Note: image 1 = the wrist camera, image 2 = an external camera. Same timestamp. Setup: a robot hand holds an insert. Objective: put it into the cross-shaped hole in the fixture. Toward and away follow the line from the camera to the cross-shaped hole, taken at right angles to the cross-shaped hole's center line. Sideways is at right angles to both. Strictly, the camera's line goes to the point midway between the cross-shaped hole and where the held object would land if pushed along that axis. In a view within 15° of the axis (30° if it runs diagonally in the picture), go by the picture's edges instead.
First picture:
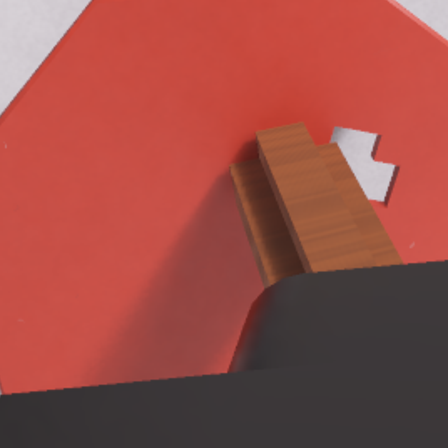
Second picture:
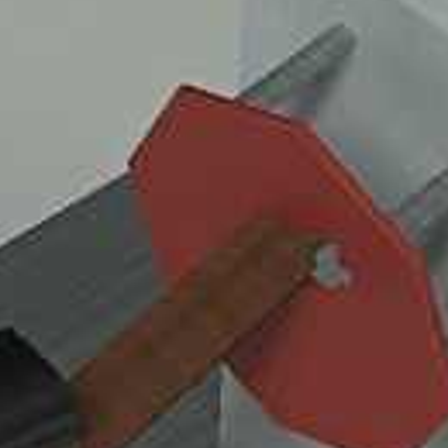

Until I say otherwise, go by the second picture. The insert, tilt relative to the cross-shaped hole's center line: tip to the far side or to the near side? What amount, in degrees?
1 deg to the far side

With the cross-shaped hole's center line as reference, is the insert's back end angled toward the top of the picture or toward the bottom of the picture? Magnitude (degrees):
4 deg down

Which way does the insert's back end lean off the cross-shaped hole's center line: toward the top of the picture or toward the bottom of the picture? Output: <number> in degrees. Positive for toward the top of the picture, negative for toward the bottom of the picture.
-4

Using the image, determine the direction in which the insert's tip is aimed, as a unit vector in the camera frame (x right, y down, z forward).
[0.61, -0.55, 0.57]

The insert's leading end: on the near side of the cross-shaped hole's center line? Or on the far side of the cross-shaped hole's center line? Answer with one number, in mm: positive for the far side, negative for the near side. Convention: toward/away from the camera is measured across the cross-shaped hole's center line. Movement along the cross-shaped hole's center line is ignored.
4

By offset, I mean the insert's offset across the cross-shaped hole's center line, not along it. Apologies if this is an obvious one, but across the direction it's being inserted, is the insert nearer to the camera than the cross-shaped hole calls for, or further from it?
further

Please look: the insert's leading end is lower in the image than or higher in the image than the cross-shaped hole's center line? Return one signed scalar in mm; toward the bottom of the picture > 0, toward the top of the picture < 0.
-6

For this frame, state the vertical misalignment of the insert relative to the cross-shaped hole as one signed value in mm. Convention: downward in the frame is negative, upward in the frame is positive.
+6 mm

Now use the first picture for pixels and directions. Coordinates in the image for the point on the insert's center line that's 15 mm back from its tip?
(314, 237)

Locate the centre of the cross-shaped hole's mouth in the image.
(343, 178)

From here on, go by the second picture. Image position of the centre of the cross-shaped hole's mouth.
(320, 265)

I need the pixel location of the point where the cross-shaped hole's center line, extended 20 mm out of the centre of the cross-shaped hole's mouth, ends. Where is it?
(227, 336)

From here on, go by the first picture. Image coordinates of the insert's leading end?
(286, 173)

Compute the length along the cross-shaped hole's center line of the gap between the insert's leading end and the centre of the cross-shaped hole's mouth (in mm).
1

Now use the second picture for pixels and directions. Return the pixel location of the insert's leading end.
(284, 243)

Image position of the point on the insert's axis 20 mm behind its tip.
(198, 321)

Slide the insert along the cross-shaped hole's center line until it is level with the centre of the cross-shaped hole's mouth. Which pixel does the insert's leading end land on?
(286, 241)

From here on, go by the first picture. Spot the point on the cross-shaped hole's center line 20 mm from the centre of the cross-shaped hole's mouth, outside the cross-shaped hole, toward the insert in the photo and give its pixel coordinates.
(379, 259)

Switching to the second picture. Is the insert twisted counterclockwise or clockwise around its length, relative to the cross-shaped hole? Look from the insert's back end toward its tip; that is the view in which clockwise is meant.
counterclockwise

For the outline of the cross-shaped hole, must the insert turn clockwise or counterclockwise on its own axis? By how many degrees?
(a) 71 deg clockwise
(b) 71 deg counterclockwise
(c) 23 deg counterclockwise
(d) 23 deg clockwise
d

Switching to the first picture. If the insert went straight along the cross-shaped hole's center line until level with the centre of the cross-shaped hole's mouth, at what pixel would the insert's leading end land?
(286, 171)
